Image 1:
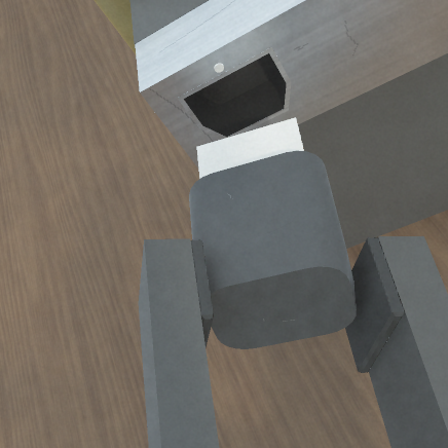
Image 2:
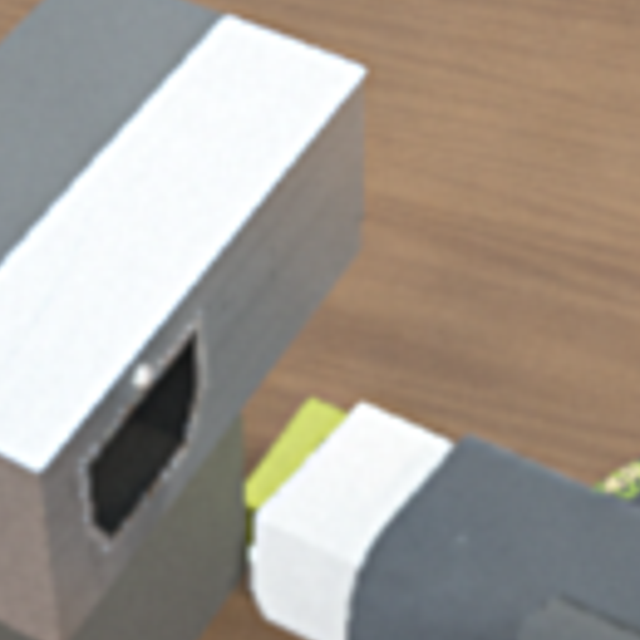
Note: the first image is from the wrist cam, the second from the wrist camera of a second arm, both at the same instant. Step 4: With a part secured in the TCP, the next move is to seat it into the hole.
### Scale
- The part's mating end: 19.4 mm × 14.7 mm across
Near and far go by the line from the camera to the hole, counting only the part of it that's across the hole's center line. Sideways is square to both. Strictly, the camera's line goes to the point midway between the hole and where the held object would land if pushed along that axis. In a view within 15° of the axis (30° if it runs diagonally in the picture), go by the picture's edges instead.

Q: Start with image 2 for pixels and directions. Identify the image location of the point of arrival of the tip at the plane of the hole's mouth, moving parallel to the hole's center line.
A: (146, 442)

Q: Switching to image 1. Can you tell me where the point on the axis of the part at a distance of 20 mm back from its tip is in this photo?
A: (266, 231)

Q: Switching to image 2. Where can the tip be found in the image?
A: (305, 516)

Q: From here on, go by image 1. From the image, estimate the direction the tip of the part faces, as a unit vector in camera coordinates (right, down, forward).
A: [0.03, -0.78, 0.63]

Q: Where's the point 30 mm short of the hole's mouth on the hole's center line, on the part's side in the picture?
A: (263, 199)

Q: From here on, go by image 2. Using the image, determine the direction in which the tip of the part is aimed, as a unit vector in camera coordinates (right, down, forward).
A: [-0.85, -0.28, 0.44]

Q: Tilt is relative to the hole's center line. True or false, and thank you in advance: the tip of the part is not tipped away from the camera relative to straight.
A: False

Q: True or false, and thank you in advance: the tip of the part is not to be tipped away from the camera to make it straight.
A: True

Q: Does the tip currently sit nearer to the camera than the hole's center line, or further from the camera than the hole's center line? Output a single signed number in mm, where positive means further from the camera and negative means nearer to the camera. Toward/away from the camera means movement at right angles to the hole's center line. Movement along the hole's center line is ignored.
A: -0.1

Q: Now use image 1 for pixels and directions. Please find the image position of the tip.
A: (253, 158)

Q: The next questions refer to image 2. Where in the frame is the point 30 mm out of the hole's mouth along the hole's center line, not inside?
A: (408, 566)

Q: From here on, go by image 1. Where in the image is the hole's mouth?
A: (240, 100)

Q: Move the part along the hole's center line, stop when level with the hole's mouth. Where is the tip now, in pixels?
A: (240, 100)

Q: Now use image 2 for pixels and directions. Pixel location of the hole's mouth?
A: (146, 443)

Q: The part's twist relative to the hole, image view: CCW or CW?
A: CW
